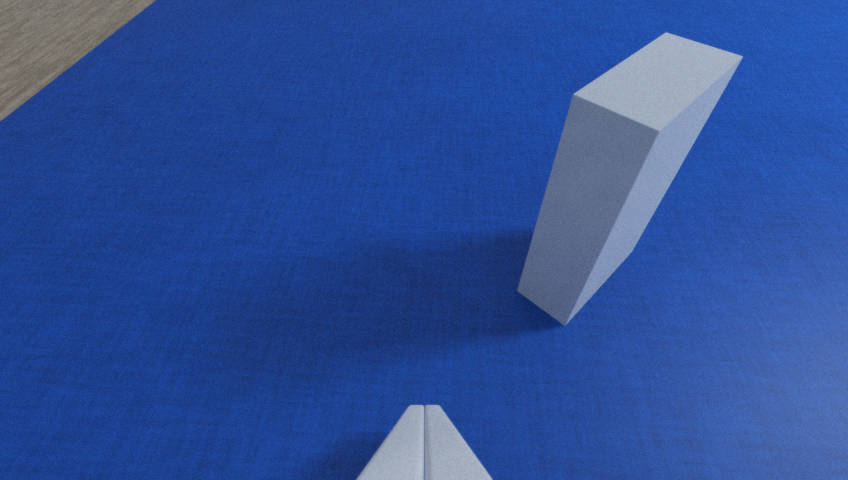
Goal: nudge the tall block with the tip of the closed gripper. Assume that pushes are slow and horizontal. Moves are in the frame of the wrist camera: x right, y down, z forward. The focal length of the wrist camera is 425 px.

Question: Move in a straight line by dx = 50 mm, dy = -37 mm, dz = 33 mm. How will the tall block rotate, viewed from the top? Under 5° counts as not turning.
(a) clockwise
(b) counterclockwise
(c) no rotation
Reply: c
